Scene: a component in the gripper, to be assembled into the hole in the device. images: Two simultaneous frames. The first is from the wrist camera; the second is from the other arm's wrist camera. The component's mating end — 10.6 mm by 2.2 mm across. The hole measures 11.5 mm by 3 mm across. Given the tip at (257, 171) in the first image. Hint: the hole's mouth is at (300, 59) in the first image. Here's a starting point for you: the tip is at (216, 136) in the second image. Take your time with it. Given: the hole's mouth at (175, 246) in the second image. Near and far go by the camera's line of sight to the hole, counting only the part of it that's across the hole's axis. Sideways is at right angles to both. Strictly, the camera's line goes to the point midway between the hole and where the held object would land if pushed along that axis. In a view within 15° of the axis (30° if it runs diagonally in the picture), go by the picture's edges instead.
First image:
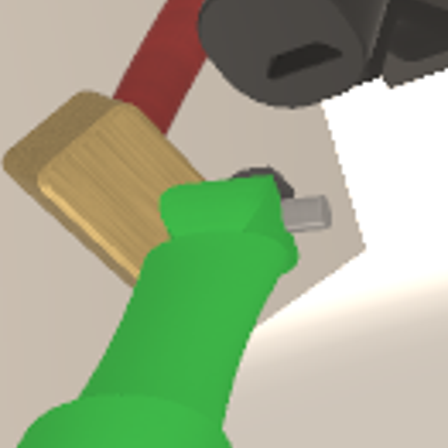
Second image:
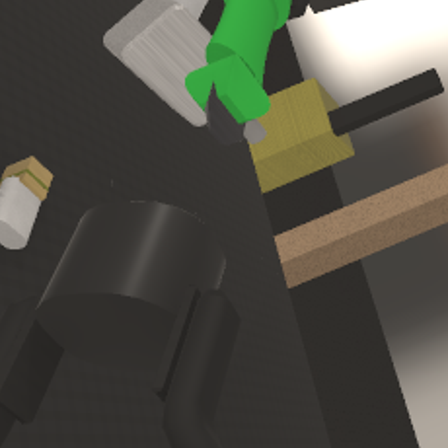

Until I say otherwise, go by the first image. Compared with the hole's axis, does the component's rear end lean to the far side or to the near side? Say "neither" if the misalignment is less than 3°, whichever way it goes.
Near side
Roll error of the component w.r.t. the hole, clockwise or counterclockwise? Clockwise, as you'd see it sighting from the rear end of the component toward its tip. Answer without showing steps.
Clockwise
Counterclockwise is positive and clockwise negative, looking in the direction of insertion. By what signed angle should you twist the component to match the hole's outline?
+16°
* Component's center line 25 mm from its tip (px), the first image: (207, 280)
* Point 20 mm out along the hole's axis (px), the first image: (267, 144)
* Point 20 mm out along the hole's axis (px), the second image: (208, 158)
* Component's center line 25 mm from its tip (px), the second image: (236, 63)
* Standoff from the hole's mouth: 25.4 mm
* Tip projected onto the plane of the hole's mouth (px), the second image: (176, 245)
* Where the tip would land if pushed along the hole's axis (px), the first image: (300, 60)
